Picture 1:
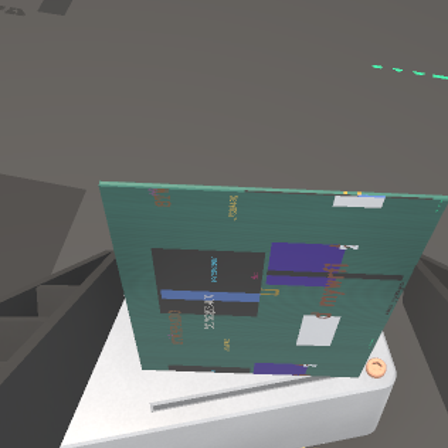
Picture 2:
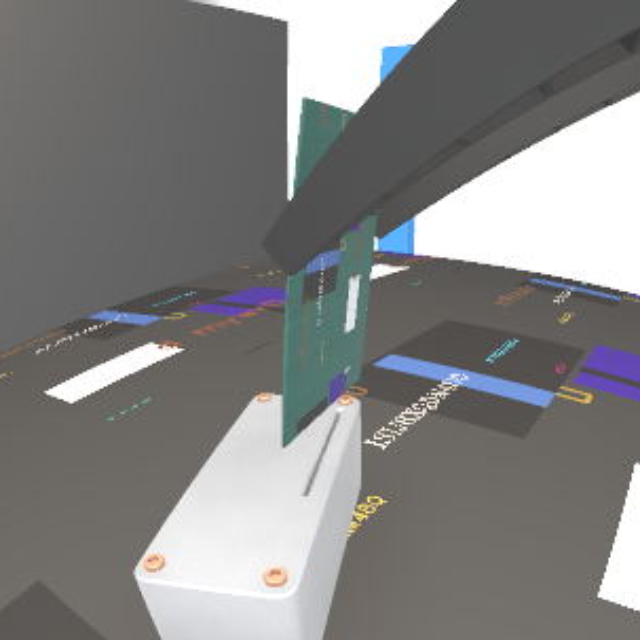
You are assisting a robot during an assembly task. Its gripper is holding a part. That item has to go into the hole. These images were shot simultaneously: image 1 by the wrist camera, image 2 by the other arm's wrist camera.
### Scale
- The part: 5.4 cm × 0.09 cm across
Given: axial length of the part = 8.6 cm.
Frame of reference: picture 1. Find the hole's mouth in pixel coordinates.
[254, 388]
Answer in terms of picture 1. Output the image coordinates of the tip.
[250, 372]
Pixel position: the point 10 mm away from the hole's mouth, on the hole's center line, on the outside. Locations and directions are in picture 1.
[255, 372]
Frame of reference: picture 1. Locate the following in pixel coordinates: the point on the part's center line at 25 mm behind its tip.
[255, 335]
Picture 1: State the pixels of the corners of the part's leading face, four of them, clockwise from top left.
[147, 366], [352, 374], [352, 377], [147, 370]
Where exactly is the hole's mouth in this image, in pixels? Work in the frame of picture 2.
[324, 445]
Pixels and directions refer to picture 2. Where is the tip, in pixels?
[325, 408]
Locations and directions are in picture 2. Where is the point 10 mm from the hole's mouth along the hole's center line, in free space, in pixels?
[322, 417]
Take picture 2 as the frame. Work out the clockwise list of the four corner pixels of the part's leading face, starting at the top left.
[284, 445], [355, 380], [358, 380], [287, 446]
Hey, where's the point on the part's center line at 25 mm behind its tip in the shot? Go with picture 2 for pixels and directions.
[331, 329]
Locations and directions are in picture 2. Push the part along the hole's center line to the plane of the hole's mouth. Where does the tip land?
[328, 448]
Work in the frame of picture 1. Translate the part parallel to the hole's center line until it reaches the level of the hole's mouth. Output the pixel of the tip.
[250, 394]
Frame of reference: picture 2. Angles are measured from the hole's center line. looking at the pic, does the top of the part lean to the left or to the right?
right
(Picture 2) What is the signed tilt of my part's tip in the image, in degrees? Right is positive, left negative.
-5.7°
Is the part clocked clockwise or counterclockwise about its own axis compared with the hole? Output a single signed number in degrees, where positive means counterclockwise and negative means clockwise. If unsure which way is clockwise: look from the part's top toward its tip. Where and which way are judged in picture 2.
-12.7
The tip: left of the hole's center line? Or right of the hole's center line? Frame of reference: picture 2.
Right
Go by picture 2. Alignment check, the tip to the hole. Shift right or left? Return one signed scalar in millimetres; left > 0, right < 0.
1.1
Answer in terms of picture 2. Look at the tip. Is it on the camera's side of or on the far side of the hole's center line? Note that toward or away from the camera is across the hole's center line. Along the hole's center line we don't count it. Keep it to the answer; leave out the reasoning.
Camera's side
